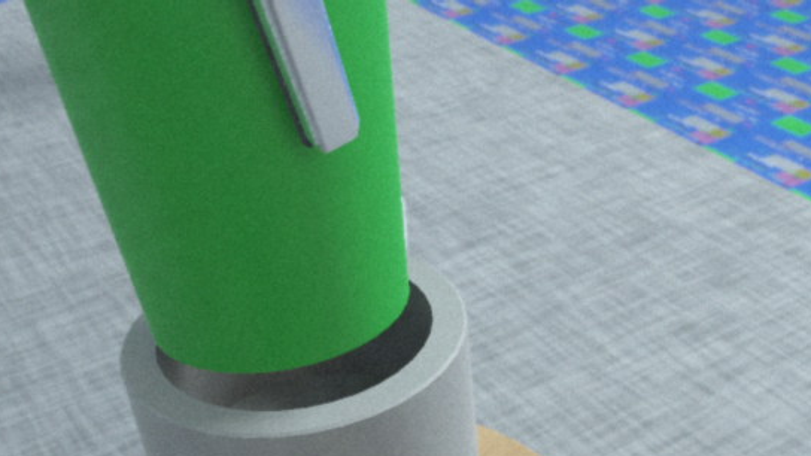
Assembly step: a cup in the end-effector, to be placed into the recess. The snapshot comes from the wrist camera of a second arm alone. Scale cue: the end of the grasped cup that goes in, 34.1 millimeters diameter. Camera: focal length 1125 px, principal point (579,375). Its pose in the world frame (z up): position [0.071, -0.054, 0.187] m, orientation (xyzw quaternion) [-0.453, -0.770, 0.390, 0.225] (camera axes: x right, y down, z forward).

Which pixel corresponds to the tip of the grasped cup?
(282,302)
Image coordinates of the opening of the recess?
(296,327)
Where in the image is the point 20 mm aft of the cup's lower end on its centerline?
(251,164)
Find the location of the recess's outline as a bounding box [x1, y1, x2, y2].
[156, 258, 431, 411]
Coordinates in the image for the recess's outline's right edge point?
(430,304)
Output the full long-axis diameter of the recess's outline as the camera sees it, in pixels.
279
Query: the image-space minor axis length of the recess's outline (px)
148
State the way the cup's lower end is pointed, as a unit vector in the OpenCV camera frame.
[0.05, 0.83, 0.56]
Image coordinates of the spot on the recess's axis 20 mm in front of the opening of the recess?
(272,196)
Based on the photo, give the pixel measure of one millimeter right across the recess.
7.5
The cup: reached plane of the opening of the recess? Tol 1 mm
No
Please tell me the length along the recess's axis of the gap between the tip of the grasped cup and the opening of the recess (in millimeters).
4.5
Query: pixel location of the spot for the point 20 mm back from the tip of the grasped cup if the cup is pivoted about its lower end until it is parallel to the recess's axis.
(256,167)
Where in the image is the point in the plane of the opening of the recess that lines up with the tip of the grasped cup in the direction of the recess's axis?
(287,330)
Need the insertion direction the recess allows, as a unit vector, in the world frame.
[0.00, 0.00, -1.00]
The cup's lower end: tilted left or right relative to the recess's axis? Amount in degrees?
1° right
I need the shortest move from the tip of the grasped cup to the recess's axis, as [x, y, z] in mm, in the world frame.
[-1.1, 0.6, 0.0]
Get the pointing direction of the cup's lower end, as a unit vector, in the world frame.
[0.02, 0.06, -1.00]
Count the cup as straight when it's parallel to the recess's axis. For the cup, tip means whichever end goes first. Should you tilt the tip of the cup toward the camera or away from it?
away
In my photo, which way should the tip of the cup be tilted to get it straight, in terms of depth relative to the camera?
Away from the camera
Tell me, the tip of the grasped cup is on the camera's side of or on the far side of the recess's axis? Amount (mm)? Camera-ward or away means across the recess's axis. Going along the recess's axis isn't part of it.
0.3 mm to the camera's side
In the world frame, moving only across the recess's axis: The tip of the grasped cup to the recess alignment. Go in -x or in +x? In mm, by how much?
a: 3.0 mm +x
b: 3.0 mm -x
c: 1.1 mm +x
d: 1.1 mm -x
d
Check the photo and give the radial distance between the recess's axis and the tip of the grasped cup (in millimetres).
1.3
